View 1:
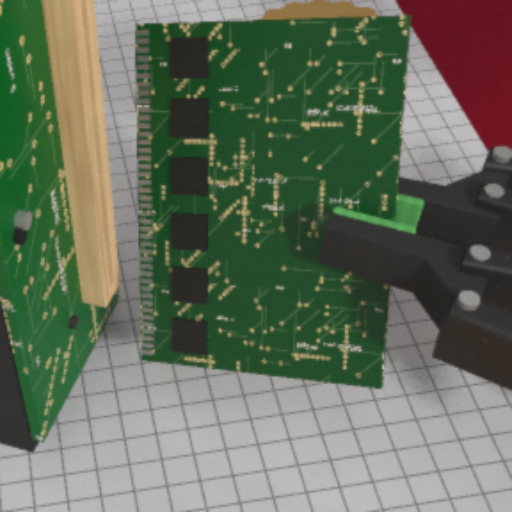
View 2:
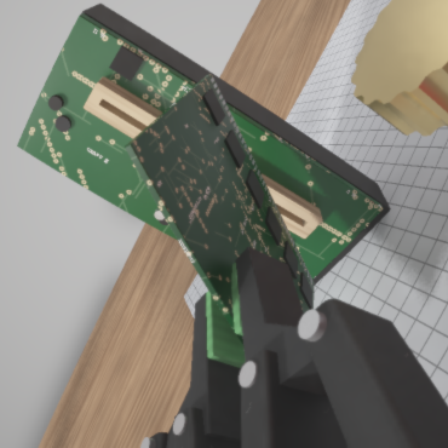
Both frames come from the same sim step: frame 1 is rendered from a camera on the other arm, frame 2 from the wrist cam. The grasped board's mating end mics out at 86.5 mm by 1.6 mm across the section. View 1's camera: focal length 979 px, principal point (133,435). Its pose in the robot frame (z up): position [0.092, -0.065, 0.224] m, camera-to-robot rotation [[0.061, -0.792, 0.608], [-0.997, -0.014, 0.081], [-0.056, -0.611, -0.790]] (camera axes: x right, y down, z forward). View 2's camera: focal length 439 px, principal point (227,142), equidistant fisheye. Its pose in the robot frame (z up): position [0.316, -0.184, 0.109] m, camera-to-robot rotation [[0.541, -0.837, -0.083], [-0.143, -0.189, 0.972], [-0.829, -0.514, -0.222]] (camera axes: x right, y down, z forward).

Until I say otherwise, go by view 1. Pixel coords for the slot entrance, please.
(98,154)

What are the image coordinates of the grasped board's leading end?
(139,202)

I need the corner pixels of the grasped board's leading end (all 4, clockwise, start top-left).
(134,33), (137,33), (143,351), (140,353)

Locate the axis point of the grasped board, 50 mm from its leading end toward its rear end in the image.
(325,211)

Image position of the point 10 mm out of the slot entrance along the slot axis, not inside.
(136,161)

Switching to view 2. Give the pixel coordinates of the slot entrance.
(208,167)

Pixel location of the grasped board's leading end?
(266,188)

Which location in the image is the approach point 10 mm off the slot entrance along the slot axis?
(206,181)

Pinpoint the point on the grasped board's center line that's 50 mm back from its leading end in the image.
(244,277)

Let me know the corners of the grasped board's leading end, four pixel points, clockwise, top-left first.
(209,81), (214,79), (312,278), (308,280)

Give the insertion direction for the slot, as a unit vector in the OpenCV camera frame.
[0.02, -0.43, 0.90]

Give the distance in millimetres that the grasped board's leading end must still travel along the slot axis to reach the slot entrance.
7 mm

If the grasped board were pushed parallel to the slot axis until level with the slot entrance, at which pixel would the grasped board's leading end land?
(265,178)

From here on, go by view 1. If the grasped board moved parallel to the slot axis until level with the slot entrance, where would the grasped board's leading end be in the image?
(115,197)

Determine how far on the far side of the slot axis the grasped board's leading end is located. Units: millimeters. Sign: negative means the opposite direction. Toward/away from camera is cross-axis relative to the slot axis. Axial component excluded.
18

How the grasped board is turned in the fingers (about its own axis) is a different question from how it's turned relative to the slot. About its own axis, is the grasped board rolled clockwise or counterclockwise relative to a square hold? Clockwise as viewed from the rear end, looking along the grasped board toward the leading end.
Clockwise

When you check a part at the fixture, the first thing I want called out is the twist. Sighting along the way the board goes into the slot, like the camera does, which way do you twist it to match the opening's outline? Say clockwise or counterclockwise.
counterclockwise

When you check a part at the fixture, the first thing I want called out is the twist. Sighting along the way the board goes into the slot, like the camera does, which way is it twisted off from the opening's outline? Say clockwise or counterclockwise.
clockwise

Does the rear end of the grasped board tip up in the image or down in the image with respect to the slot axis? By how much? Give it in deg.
Up, 8°

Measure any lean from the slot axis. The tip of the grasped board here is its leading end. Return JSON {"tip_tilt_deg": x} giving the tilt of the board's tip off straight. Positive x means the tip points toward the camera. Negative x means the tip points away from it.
{"tip_tilt_deg": -7}
